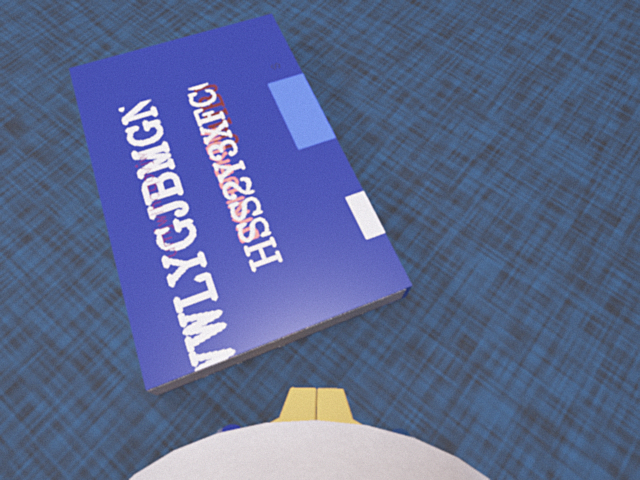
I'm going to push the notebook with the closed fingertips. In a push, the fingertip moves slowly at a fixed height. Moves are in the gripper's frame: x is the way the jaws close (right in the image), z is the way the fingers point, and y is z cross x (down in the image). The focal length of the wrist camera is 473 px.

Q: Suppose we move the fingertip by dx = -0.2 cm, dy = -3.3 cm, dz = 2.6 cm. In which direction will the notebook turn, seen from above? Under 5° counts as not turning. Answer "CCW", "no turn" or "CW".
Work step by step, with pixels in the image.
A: The push goes from (316, 406) to (312, 272).
In the image, it goes mostly up.
The center of mass is at (224, 173).
The push's line passes right of the center of mass.
Pushing up, right of the center of mass, turns it counterclockwise.
Answer: CCW

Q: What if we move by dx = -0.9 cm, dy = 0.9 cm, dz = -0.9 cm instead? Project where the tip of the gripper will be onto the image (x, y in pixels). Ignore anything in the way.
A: (281, 450)

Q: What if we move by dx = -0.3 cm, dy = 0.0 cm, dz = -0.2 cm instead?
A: (305, 409)

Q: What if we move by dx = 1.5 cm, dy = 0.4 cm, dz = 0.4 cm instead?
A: (365, 412)
